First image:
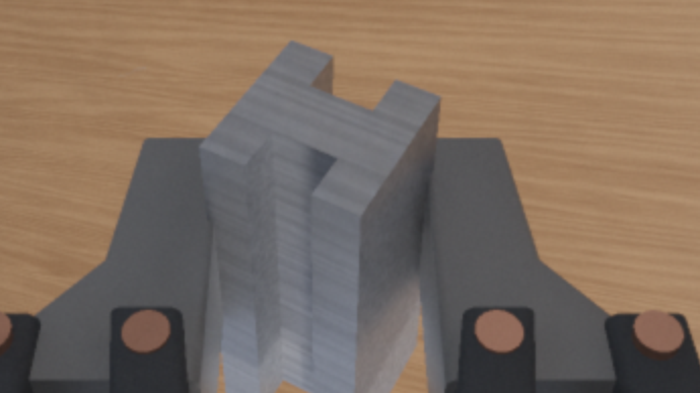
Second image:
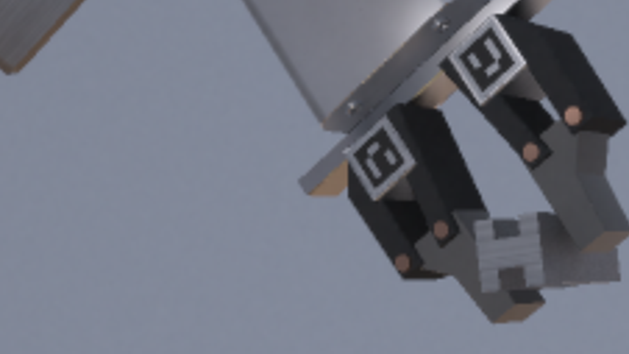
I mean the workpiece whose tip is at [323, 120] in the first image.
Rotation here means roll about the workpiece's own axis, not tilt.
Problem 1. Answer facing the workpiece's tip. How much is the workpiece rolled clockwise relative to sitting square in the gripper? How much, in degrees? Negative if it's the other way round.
+29
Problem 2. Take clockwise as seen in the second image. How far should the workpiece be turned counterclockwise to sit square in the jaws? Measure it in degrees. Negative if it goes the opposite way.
+29
